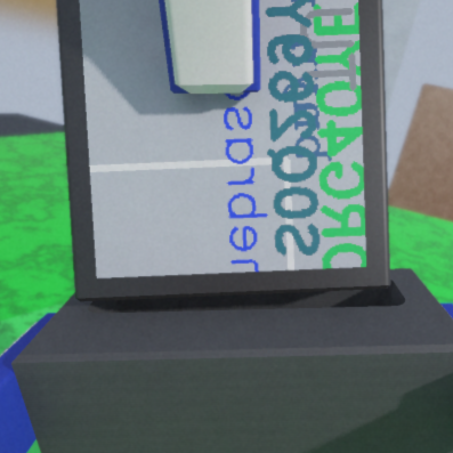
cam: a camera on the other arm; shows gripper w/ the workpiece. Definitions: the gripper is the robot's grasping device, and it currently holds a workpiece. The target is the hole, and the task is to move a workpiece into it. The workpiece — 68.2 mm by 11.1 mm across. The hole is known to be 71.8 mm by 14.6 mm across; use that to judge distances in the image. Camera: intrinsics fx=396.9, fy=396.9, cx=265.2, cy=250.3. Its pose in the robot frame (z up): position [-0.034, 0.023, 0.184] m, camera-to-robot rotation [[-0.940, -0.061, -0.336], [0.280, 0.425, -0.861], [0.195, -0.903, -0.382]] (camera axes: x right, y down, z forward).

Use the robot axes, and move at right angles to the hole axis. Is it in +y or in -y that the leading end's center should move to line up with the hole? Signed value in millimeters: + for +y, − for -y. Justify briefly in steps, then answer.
Move right ≈ 3.0 mm, along [-0.96, 0.20, 0.21]
Move away from the camera ≈ 3.2 mm, along [-0.21, -0.98, -0.02]
y: 3.0 × 0.2 + 3.2 × -0.98 = -2.5 mm
=> -2.5

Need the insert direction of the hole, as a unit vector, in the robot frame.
[-0.21, 0.06, -0.98]

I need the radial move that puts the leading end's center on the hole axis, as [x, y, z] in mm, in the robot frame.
[-3.5, -2.5, 0.6]

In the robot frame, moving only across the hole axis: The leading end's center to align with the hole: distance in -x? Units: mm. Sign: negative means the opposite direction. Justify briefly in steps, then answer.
Move right ≈ 3.0 mm, along [-0.96, 0.20, 0.21]
Move away from the camera ≈ 3.2 mm, along [-0.21, -0.98, -0.02]
x: 3.0 × -0.96 + 3.2 × -0.21 = -3.6 mm
=> 3.6

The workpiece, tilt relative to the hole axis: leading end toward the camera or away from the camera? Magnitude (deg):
Toward, 20°

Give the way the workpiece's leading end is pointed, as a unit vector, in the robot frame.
[-0.12, 0.40, -0.91]

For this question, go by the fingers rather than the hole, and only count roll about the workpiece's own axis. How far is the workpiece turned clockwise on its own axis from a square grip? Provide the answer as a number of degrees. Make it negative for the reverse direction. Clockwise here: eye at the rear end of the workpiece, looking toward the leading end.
0

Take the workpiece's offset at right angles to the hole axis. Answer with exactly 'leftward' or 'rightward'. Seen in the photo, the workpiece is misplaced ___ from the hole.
leftward

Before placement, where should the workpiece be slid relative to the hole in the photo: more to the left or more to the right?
It should be slid more to the right.

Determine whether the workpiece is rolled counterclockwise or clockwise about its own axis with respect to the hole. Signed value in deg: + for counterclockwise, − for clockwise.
0

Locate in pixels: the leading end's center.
(234, 291)

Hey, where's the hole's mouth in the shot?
(247, 293)

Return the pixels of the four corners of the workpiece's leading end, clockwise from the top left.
(78, 301), (96, 294), (375, 283), (387, 288)

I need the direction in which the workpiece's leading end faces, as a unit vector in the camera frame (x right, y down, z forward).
[0.04, 1.00, 0.05]

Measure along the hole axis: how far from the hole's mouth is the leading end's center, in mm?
2.4 mm

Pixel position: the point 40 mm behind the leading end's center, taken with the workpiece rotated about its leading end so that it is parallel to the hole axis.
(223, 103)

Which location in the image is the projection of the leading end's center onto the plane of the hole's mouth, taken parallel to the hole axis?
(235, 301)

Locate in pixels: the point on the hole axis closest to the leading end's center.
(247, 284)

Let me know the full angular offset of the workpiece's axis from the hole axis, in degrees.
20°
